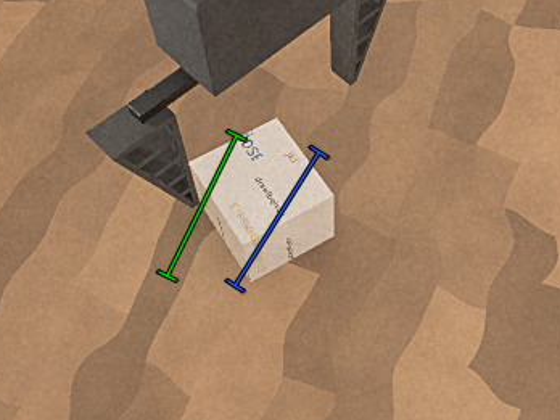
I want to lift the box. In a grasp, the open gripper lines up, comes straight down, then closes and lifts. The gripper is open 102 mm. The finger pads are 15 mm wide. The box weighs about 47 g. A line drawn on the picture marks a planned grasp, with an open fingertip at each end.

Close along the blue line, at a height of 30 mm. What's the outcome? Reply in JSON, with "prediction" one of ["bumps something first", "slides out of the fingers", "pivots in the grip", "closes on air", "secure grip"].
{"prediction": "secure grip"}
